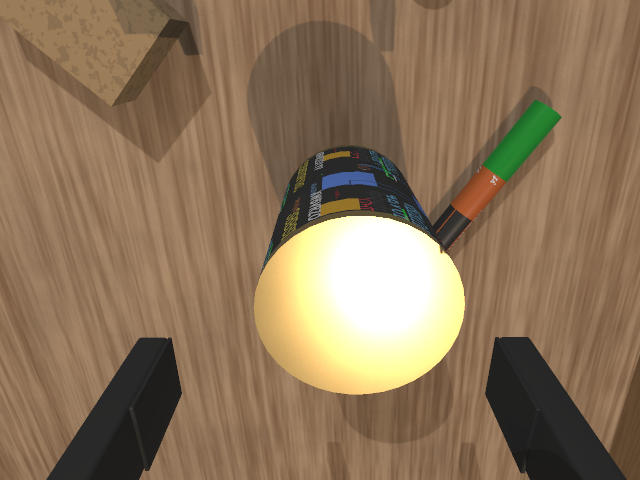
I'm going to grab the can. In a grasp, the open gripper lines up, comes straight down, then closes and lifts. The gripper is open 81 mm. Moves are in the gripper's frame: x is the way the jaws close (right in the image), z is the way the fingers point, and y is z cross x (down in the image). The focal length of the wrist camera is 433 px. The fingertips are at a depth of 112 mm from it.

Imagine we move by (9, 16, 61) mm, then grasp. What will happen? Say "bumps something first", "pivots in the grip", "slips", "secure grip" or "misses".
secure grip

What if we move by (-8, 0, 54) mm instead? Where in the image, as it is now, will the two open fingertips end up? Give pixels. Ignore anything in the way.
(202, 269) and (419, 268)

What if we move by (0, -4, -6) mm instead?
(167, 369) and (499, 369)
